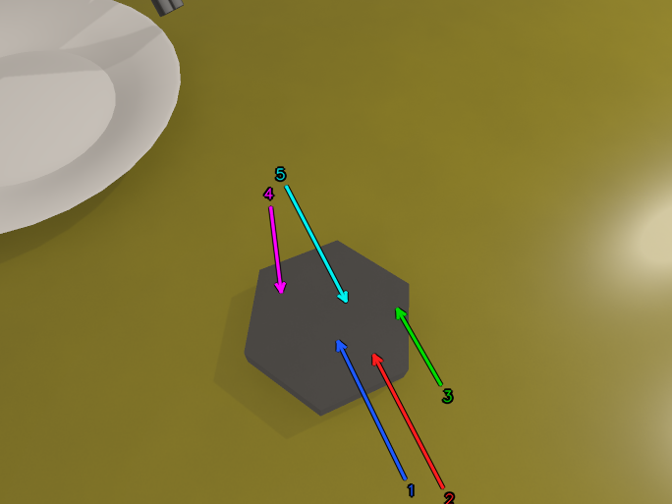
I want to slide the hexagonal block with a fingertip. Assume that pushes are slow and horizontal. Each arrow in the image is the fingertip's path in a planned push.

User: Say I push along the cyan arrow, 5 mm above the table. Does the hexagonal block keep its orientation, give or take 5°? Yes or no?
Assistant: No
